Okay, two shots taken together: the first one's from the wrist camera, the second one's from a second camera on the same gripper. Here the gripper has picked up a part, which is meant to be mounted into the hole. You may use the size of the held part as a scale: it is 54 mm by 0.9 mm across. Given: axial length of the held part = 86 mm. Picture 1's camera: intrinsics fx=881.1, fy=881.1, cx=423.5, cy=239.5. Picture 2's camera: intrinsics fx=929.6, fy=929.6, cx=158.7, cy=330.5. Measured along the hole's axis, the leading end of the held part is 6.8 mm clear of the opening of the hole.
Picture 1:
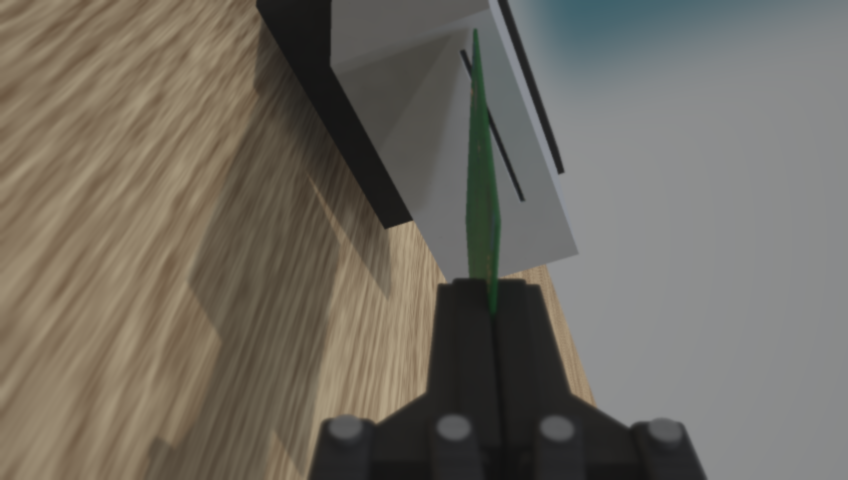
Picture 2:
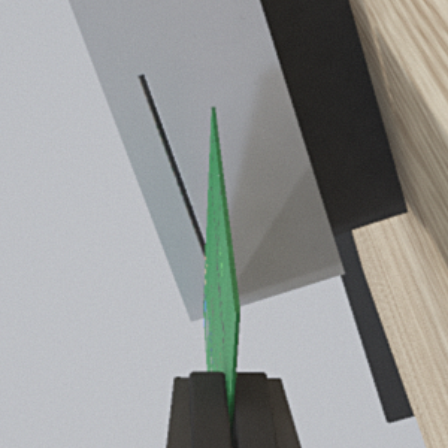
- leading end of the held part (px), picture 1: (470, 130)
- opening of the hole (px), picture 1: (494, 132)
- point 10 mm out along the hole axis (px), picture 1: (499, 156)
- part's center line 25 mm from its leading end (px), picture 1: (475, 179)
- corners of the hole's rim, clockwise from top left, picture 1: (460, 54), (465, 52), (524, 198), (519, 200)
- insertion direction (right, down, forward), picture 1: [-0.06, -0.70, 0.71]
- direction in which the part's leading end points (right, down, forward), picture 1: [0.01, -0.55, 0.83]
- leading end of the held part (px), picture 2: (208, 214)
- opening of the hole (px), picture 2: (180, 182)
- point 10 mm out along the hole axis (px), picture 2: (178, 192)
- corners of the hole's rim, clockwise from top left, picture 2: (140, 79), (145, 77), (217, 277), (212, 279)
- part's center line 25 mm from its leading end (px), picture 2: (213, 266)
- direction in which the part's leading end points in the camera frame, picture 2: [0.01, -0.55, 0.83]
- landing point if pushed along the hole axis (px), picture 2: (209, 207)
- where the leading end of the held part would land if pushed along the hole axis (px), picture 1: (468, 114)
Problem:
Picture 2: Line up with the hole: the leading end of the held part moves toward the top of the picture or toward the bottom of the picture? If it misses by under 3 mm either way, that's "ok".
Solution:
up
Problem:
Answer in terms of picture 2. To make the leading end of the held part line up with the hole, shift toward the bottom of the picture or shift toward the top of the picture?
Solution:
up
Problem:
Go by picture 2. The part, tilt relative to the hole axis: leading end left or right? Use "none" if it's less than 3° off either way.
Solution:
left
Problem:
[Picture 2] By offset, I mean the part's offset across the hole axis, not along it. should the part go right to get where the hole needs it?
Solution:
no
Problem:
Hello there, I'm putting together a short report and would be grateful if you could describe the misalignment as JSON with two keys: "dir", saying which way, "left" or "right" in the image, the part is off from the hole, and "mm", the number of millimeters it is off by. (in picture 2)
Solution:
{"dir": "right", "mm": 7}
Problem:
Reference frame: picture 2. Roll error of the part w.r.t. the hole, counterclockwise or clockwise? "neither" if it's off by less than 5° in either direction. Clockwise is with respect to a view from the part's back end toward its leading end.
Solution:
clockwise
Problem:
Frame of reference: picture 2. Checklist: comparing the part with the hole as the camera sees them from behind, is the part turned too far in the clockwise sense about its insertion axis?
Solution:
Yes
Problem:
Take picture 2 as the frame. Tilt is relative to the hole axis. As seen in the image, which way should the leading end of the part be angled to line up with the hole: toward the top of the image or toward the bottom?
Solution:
bottom
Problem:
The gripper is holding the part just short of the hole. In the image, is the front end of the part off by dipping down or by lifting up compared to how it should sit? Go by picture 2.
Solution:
up
